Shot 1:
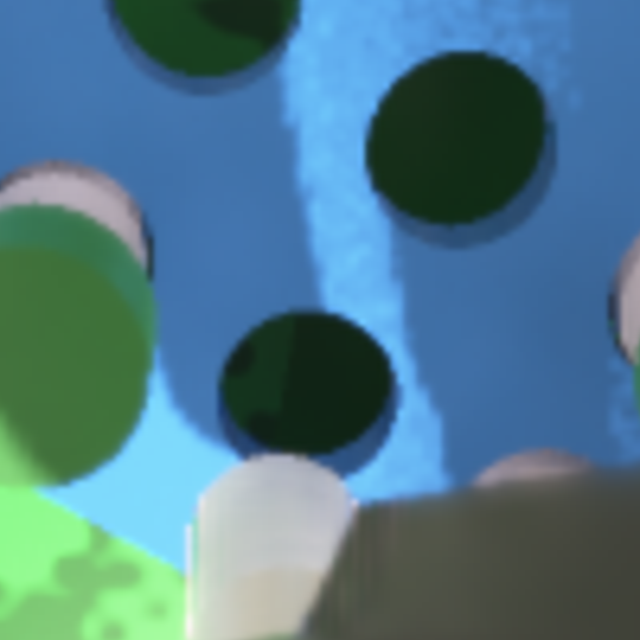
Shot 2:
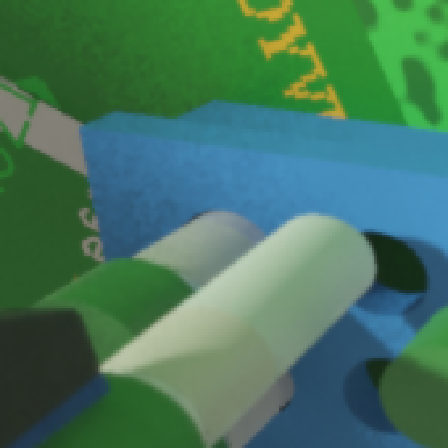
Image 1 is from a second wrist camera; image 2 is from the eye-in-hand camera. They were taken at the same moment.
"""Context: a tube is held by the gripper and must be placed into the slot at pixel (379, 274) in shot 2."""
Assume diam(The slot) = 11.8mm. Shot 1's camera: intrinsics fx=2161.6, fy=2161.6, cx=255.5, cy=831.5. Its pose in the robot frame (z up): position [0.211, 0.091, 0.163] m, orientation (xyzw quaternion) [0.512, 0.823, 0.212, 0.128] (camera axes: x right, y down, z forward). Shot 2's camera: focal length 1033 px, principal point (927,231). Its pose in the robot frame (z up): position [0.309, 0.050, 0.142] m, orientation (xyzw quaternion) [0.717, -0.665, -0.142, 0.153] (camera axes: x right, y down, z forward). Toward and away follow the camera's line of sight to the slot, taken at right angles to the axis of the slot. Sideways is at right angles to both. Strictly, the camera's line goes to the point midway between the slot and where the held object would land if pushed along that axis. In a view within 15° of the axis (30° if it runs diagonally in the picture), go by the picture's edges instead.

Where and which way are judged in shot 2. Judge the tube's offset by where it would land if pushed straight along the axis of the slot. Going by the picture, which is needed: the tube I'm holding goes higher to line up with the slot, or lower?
lower
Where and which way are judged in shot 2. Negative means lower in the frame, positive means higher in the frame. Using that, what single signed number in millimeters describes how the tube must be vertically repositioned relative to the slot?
-5 mm
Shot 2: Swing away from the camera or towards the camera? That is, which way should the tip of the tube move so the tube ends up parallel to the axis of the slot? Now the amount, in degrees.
away, 1°
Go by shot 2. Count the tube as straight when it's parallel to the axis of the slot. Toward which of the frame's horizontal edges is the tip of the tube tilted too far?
Toward the top edge
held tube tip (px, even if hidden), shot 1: (276,534)
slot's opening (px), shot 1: (308,400)
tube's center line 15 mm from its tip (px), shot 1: (284,622)
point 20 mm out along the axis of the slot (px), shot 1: (317,509)
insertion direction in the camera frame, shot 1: [-0.01, -0.48, 0.88]
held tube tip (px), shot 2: (330,254)
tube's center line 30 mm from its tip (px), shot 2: (152,412)
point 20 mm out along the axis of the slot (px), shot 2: (288,358)
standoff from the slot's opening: 8 mm
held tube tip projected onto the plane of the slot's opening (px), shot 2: (365,226)
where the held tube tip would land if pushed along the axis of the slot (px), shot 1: (275,491)
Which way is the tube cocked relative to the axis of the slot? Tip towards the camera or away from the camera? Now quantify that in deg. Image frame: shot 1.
away, 2°
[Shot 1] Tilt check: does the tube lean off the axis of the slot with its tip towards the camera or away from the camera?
away
